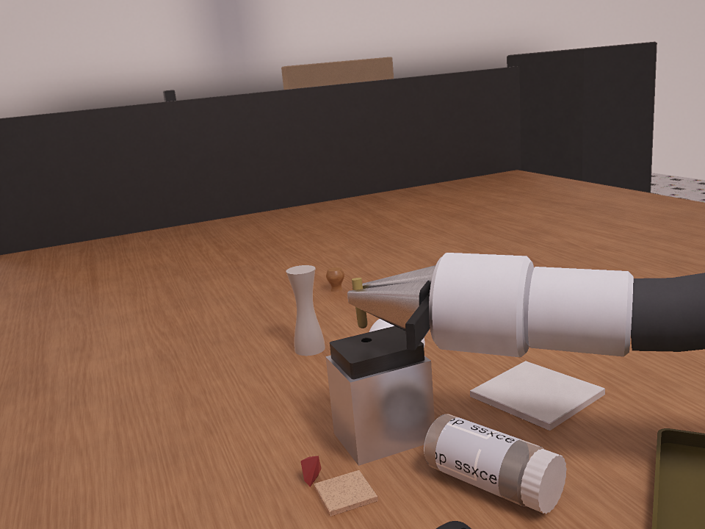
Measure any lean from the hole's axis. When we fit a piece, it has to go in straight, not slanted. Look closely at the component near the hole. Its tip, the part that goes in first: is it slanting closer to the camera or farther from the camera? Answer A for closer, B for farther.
A

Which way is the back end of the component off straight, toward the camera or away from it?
Away from the camera, by 6°.

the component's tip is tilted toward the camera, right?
yes

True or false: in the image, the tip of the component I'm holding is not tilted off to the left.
True

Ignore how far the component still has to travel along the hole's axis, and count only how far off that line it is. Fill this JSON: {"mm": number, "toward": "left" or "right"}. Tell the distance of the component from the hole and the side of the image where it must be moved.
{"mm": 1.6, "toward": "right"}

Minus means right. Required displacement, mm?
-1.6 mm
